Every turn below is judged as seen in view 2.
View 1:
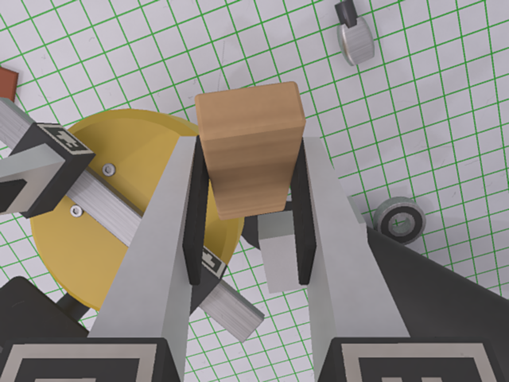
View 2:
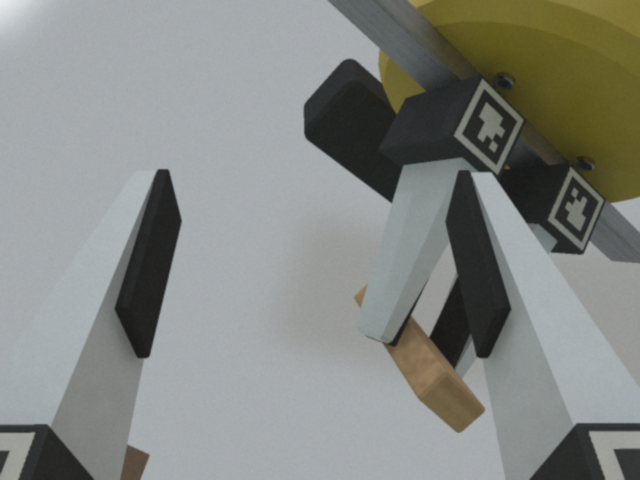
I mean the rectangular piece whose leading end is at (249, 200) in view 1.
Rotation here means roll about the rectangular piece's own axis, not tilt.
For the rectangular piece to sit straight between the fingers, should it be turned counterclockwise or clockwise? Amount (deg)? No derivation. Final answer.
Counterclockwise, 10°
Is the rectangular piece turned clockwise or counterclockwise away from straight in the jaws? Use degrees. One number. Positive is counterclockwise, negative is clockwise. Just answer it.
-10
